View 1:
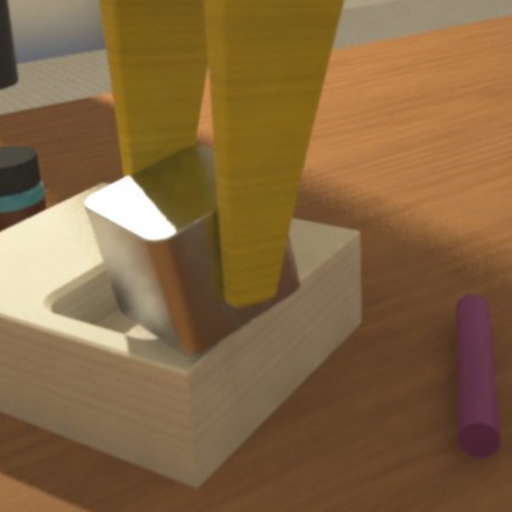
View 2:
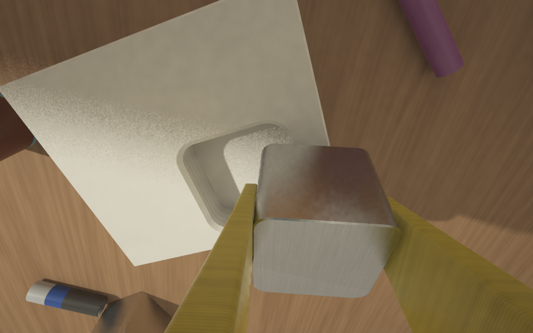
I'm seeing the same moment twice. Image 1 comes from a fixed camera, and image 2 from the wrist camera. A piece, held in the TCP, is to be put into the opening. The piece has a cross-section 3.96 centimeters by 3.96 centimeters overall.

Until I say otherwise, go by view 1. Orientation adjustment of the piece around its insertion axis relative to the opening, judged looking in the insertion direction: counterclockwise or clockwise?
counterclockwise

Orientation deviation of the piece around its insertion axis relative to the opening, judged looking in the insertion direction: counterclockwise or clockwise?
clockwise

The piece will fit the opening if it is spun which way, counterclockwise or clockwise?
counterclockwise

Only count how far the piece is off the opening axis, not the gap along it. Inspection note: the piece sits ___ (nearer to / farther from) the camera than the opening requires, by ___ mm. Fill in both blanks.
Nearer to, 20.5 mm

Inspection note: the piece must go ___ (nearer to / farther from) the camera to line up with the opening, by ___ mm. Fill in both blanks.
Farther from, 20.5 mm

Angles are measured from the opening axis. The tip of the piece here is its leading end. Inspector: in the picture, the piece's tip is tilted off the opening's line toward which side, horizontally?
Right

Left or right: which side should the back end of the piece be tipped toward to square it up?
Right

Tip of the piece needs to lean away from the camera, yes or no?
No

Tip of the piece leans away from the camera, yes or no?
Yes

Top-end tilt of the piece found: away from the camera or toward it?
The top end is tilted 5° toward the camera.

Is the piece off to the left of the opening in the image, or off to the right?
It's off to the right.

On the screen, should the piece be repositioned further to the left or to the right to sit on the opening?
It should be repositioned further to the left.
